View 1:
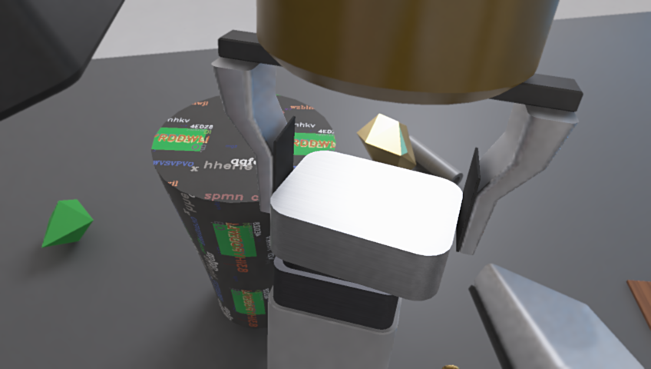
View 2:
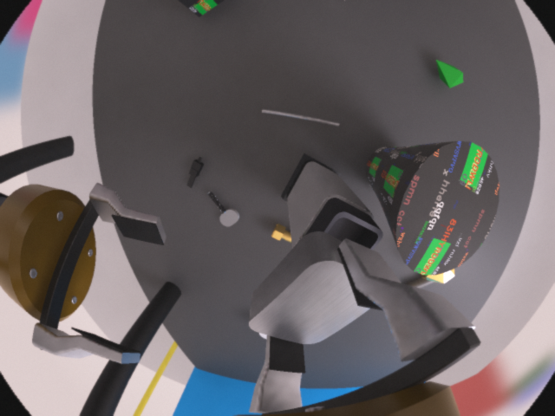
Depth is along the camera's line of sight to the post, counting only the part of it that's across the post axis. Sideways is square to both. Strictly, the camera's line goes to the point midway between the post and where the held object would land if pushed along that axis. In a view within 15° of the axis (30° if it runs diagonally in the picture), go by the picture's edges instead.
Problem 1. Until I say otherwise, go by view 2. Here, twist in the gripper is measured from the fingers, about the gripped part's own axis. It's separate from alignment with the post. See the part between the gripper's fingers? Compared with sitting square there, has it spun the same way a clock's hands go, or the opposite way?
It has spun the same way as a clock's hands, by 7°.
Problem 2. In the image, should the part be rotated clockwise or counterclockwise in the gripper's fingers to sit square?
counterclockwise
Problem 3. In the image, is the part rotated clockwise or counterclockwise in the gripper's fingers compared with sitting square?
clockwise
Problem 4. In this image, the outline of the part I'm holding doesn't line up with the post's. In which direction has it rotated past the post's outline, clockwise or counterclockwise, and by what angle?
Clockwise, 7°.
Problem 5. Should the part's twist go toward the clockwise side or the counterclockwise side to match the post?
counterclockwise
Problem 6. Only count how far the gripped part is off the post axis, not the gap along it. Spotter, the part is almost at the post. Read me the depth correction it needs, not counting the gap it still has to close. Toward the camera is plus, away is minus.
-9 mm
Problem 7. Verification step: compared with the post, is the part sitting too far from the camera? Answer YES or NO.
NO
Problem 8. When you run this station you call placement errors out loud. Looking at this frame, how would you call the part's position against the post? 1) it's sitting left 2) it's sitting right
1
